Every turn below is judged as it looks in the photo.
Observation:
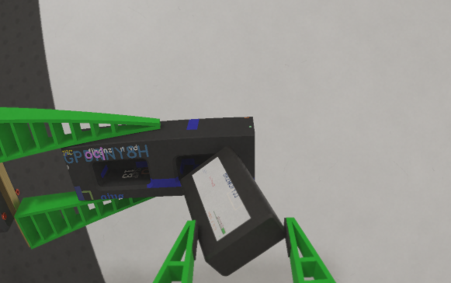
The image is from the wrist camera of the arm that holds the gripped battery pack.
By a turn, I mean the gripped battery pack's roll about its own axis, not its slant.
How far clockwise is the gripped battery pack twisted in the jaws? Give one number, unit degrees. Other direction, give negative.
-30
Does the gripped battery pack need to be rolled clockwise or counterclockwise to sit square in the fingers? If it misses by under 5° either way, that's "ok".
clockwise
